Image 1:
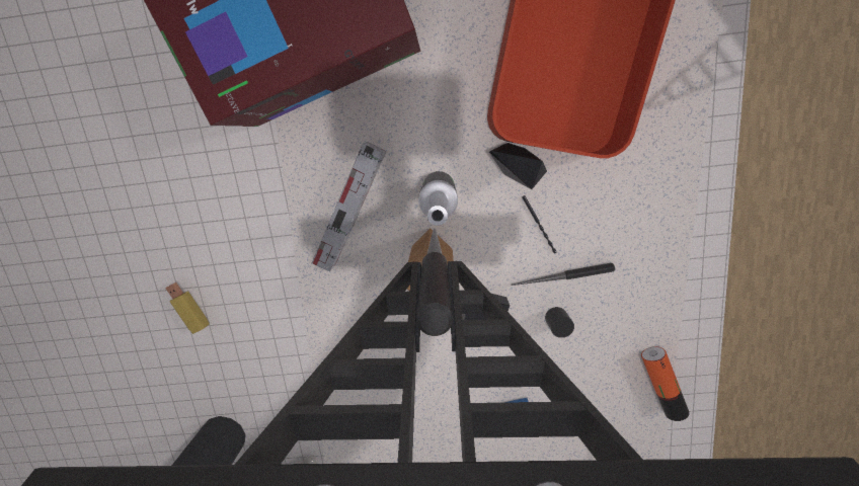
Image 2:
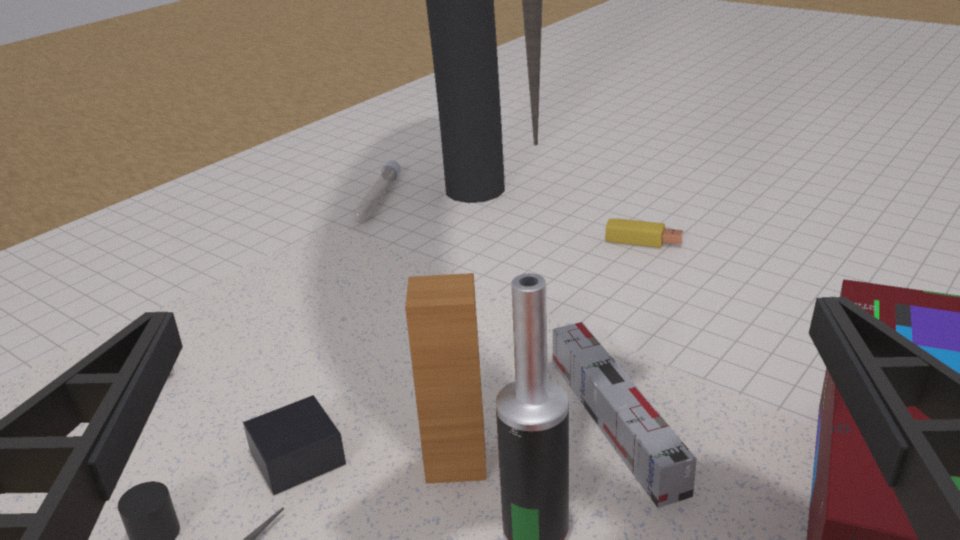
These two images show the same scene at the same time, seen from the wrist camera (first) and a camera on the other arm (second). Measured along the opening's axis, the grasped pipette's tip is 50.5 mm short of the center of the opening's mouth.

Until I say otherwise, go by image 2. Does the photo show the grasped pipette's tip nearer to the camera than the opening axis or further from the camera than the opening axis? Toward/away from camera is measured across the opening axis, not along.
Nearer

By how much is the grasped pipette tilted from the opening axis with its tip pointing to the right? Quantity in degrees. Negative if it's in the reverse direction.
0

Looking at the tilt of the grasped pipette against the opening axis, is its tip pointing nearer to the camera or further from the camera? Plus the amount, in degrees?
1° further
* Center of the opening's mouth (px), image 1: (437, 215)
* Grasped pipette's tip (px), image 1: (434, 230)
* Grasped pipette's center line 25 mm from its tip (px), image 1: (434, 244)
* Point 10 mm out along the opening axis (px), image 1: (437, 219)
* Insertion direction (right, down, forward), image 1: [0.03, -0.27, 0.96]
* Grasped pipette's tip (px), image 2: (535, 144)
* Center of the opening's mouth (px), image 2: (528, 281)
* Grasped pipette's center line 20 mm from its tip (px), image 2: (534, 82)
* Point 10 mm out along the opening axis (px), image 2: (527, 256)
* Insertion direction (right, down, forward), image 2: [0.05, 0.86, 0.50]
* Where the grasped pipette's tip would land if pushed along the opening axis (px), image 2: (538, 284)
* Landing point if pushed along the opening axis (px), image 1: (435, 208)

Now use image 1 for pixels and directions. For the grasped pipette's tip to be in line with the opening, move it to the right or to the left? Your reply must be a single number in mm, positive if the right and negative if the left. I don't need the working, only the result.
+0.9
